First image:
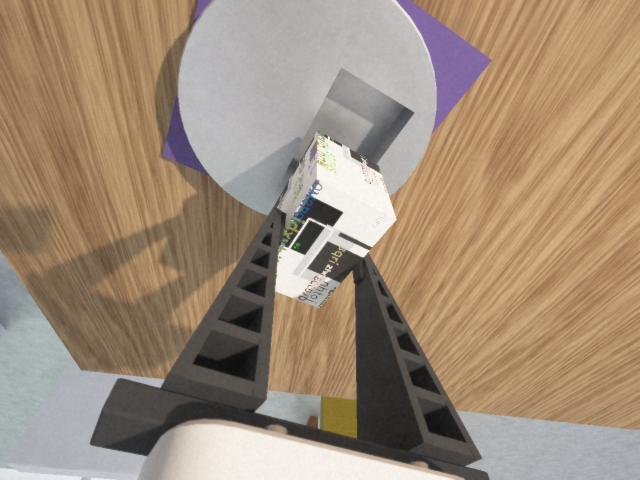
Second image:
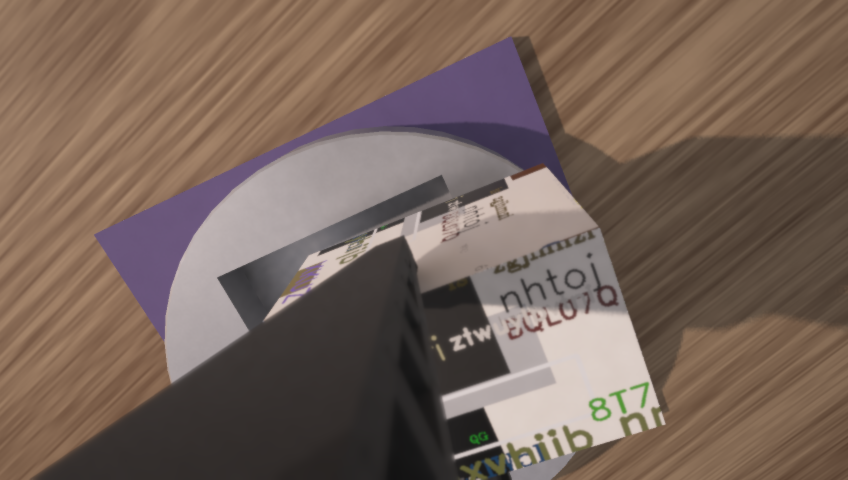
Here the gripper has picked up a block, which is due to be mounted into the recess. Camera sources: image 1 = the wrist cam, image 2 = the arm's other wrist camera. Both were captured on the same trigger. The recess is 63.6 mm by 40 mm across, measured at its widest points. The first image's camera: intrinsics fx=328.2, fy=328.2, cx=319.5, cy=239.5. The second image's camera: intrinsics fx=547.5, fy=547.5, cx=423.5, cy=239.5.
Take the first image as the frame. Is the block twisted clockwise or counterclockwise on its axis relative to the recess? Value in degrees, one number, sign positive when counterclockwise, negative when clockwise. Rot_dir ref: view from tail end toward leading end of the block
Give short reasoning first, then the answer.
Across its leading end, its midline runs from (289,179) to (346,208)
Matched to the recess, that would run from (288,180) to (347,208)
So it's rolled about 2° clockwise
So: -2
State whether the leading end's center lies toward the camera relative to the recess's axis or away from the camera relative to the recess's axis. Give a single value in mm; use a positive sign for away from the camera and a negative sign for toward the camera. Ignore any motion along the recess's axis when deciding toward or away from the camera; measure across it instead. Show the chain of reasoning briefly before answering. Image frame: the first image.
The first image: leading end at (318,194), recess at (343,148)
The second image: leading end at (449,275), recess at (362,293)
Let g be the gap along the axis, d the offset away from the first image's camera, and s the offset to the right in the first image
s ≈ -12.2 mm
In the first image it looks 22.7 mm out along the axis: 0.45 g + 0.89 d + 0.07 s = 22.7
In the second image it looks -8.1 mm out along the axis: 0.38 g - 0.84 d - 0.38 s = -8.1
Solving: g = 11.8 mm, d = 20.5 mm
So: 20.5
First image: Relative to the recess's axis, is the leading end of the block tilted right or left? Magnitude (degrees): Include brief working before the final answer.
Leading end at (318,194)
30 mm back along its center line: (318,227)
If it were straight, that would be at (316,232)
The difference has a component of 2.2 px right
At about 2.2 px/mm, that's 2.2 / 2.2 = 1.0 mm
Its tail end leans asin(1.0 / 30) = 2° that way, so its leading end points left
So: 2° left
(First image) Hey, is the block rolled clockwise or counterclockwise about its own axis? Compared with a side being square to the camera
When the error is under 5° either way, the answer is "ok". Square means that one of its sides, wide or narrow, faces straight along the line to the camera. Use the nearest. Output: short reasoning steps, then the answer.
Across its leading end, its midline runs from (289,179) to (346,208)
Square to the camera, that would run from (285,194) to (351,194)
So it's rolled about 30° clockwise
So: clockwise
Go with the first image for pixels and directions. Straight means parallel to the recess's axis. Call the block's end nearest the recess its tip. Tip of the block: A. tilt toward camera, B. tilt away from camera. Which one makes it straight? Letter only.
A
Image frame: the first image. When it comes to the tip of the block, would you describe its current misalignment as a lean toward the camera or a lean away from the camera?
Away
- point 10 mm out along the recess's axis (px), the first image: (343,157)
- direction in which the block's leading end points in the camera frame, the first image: [0.00, -0.61, 0.79]
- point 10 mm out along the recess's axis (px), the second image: (359,309)
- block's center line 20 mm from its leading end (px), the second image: (450,313)
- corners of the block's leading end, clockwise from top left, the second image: (308,255), (542,162), (590,296), (369,373)
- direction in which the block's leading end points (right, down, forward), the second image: [0.04, -0.32, 0.95]
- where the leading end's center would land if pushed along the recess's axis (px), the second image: (446,260)
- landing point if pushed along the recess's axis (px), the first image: (319,182)
